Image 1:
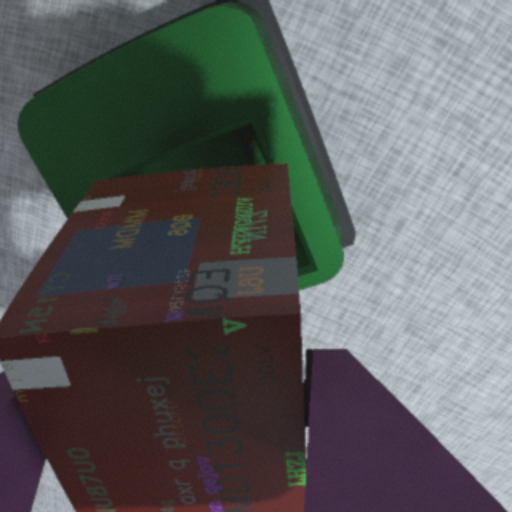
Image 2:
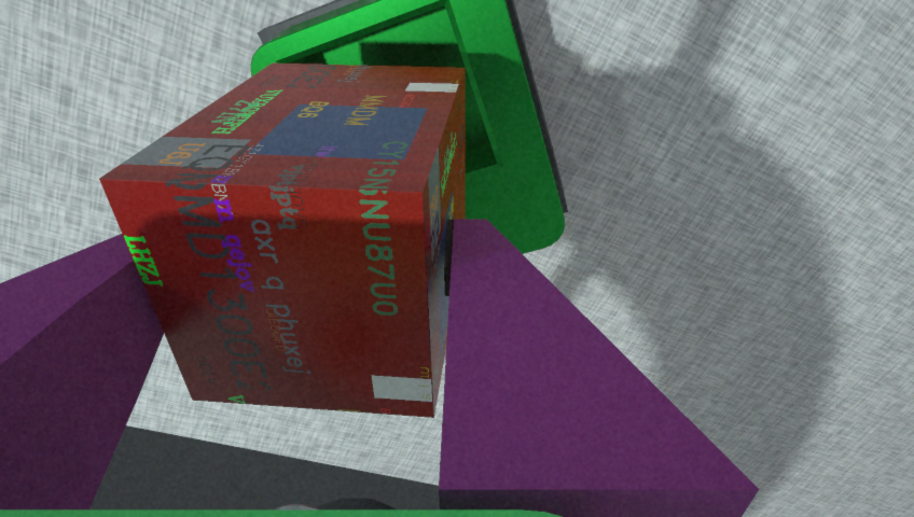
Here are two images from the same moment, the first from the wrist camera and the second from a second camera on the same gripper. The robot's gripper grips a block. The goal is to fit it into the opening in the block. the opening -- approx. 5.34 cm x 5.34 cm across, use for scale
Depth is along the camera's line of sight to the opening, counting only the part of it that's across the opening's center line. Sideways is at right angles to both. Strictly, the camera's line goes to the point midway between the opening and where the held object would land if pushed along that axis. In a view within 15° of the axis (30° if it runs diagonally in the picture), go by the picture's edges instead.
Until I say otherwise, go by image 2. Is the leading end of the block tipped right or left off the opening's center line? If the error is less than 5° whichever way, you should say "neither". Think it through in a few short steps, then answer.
Leading end at (376, 156)
50 mm back along its center line: (323, 250)
If it were straight, that would be at (337, 250)
The difference has a component of 13.0 px left
At about 4.79 px/mm, that's 13.0 / 4.79 = 2.7 mm
Its back end leans asin(2.7 / 50) = 3° that way, so its leading end points right
Answer: neither

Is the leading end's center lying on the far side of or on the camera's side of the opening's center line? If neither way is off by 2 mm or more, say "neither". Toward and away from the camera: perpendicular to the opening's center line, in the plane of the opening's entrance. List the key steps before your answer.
Image 2: leading end at (376, 156), opening at (395, 118)
Image 1: leading end at (200, 255), opening at (206, 226)
Let g be the gap along the axis, d the offset away from image 2's camera, and s the offset to the right in image 2
s ≈ -1.1 mm
In image 2 it looks 12.4 mm out along the axis: 0.36 g + 0.93 d + 0.01 s = 12.4
In image 1 it looks 8.4 mm out along the axis: 0.46 g - 0.89 d - 0.01 s = 8.4
Solving: g = 25.2 mm, d = 3.6 mm
Answer: Far side

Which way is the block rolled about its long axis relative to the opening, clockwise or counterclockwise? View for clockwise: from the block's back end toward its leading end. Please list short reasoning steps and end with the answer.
Across its leading end, its midline runs from (289, 153) to (465, 159)
Matched to the opening, that would run from (299, 179) to (460, 132)
So it's rolled about 19° clockwise
Answer: Clockwise

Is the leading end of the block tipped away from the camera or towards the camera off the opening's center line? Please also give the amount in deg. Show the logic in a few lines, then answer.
If it were straight, the block would be seen about 26° from end-on
It's seen about 28° from end-on
Its back end leans 28 - 26 = 2° away from the camera, so its leading end points towards the camera
Answer: Towards, 2°
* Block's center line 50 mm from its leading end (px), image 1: (177, 367)
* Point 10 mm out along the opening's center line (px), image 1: (201, 240)
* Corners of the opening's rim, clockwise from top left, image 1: (100, 188), (250, 124), (310, 267), (173, 312)
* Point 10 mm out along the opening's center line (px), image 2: (391, 129)
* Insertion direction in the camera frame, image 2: [0.03, -0.55, 0.83]
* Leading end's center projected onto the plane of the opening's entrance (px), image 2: (389, 126)
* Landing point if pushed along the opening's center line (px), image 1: (213, 218)

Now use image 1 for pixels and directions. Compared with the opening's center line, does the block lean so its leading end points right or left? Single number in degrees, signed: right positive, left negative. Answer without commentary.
-3
